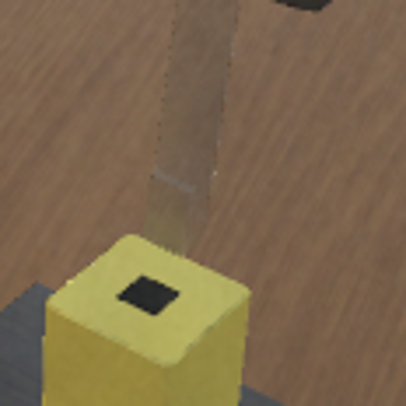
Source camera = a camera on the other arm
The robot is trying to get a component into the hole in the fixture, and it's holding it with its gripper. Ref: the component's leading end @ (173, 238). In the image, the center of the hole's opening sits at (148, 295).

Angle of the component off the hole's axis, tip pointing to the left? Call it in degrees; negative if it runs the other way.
+3
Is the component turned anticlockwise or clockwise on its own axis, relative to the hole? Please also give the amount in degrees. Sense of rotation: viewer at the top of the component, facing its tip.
Unclear from this view: somewhere between 11° clockwise and 19° anticlockwise. I'd look again from closer, or from another side.
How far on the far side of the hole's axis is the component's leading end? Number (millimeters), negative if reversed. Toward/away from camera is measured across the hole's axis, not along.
+2.2
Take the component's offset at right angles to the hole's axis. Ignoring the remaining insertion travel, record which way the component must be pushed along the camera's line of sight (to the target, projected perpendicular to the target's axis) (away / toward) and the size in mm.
Toward, 2.2 mm
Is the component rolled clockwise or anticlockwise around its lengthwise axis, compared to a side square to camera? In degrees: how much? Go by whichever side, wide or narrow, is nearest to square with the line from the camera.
Hard to tell from this view: probably between 51° clockwise and 21° clockwise. I'd look again from closer, or from another side.
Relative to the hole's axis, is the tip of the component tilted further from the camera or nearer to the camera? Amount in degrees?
Further, 2°
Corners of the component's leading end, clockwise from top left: (142, 239), (167, 218), (204, 237), (179, 258)
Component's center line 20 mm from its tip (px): (193, 97)
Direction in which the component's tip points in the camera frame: [-0.02, 0.79, 0.61]
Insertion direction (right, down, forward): [0.03, 0.82, 0.57]
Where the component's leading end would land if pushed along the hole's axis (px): (169, 285)
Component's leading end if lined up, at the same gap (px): (151, 247)
